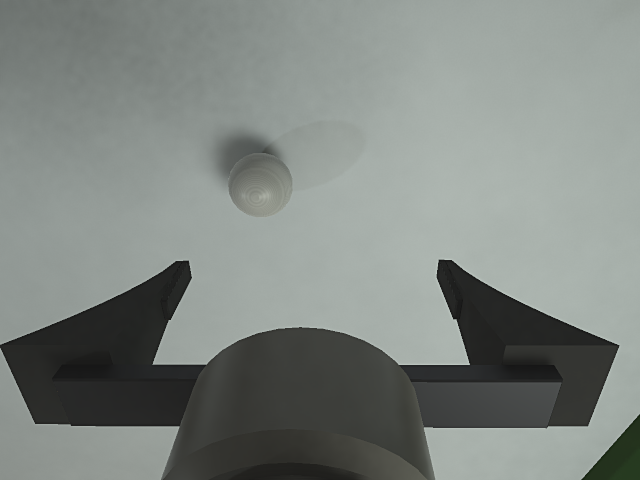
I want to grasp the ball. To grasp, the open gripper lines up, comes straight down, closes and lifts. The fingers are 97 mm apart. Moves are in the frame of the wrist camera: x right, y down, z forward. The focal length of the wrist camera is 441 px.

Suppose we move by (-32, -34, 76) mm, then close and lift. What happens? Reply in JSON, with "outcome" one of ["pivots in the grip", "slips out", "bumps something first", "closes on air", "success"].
{"outcome": "closes on air"}
